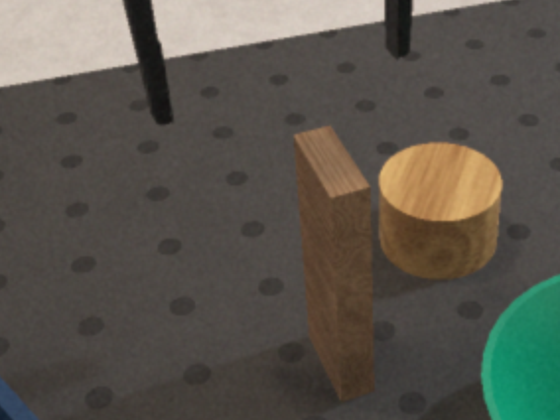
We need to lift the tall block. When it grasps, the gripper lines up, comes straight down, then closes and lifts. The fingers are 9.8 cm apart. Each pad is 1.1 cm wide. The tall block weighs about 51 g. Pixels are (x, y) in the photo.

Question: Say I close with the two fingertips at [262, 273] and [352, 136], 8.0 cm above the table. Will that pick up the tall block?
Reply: No.
